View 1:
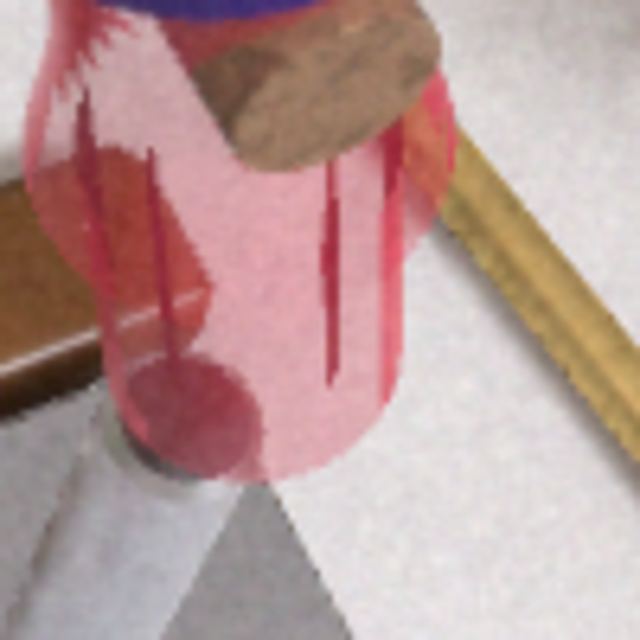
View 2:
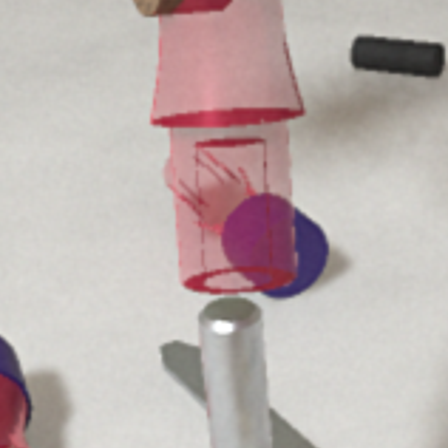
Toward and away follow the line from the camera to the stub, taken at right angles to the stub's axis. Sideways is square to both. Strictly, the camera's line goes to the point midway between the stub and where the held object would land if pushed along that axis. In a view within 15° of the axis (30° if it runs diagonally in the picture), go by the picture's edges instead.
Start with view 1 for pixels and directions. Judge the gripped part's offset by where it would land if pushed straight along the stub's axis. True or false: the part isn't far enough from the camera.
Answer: False
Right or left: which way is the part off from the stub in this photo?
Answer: It's off to the right.
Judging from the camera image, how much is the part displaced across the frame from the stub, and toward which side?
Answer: 1.5 mm toward the right
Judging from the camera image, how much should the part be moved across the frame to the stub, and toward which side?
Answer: 1.5 mm toward the left
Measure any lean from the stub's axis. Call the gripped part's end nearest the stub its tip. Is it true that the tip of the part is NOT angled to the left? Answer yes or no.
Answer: yes
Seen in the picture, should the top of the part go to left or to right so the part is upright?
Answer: right
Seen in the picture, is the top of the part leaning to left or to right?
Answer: left
